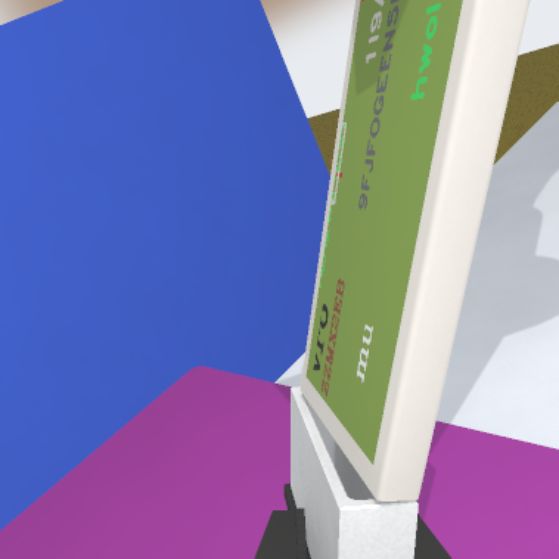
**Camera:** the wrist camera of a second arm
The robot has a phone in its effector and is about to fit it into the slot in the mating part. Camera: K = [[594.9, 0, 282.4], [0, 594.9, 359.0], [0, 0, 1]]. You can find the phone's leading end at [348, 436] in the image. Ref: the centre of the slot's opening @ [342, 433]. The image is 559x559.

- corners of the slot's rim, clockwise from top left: [301, 389], [336, 387], [401, 495], [350, 499]
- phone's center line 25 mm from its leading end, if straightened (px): [353, 318]
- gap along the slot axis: 1.0 mm
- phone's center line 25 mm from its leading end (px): [369, 318]
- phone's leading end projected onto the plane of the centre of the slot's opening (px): [348, 440]
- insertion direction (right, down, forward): [0.00, 0.94, 0.33]

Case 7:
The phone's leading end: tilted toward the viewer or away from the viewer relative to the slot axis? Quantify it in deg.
2° toward

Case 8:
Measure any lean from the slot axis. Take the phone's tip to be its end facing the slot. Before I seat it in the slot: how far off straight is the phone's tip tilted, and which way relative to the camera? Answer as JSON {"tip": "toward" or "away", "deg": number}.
{"tip": "toward", "deg": 2}
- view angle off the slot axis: 64°
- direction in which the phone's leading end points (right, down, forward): [-0.12, 0.94, 0.32]

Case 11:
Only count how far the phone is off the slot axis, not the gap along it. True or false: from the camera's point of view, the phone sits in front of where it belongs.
True
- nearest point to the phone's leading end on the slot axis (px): [342, 428]

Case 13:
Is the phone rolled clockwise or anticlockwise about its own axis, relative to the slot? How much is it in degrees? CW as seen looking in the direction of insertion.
6° anticlockwise

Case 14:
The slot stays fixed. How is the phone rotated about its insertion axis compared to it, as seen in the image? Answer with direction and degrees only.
counterclockwise 6 degrees
